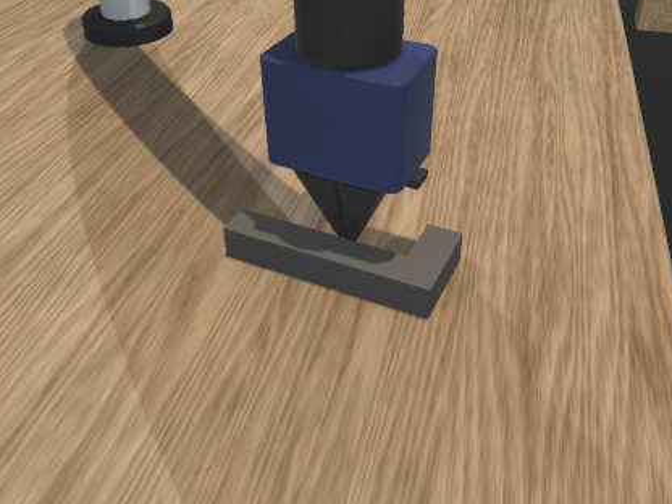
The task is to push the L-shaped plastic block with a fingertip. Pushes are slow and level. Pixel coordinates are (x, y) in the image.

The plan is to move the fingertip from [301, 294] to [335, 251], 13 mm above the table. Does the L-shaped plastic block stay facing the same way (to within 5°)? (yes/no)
no
